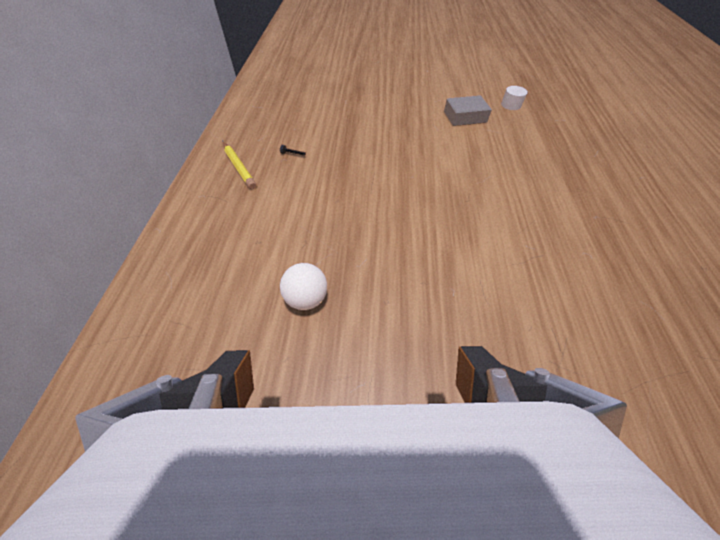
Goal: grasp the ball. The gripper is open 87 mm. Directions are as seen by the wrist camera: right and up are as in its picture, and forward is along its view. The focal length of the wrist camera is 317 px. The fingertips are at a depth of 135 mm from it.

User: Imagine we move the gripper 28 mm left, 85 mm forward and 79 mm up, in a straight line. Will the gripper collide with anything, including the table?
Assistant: No

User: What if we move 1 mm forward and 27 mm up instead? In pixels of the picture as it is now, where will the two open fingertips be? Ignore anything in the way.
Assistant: (253, 306) and (456, 303)

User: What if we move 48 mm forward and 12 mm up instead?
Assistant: (280, 322) and (431, 320)

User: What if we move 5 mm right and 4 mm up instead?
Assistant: (264, 359) and (468, 356)
